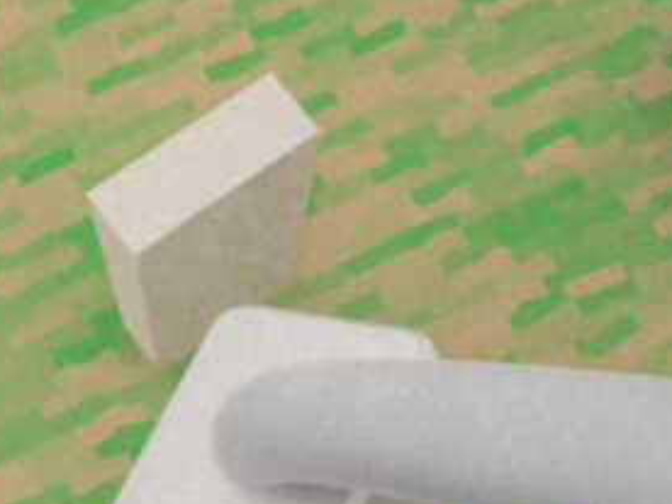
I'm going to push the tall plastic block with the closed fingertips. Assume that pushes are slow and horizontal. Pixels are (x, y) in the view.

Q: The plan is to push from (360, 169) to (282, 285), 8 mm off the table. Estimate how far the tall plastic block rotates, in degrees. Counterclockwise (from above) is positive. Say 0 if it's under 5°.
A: -40
